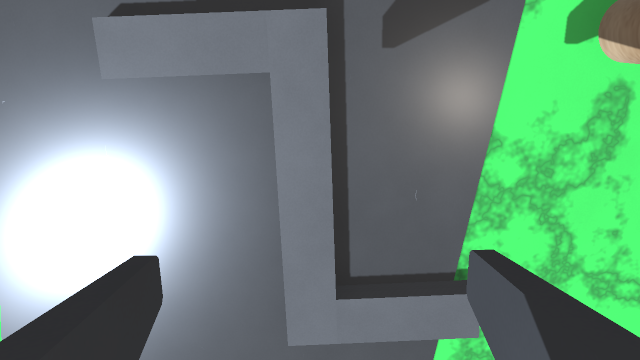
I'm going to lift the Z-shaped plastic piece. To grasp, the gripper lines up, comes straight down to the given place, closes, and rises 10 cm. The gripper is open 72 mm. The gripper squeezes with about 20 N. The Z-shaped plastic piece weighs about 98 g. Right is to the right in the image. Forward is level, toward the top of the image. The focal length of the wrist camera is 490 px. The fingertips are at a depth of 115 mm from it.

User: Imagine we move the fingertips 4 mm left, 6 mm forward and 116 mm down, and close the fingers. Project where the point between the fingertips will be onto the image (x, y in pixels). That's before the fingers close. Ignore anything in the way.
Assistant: [304, 143]

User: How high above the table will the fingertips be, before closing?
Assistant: 9 mm

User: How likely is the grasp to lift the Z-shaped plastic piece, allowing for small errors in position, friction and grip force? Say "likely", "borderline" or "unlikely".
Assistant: likely
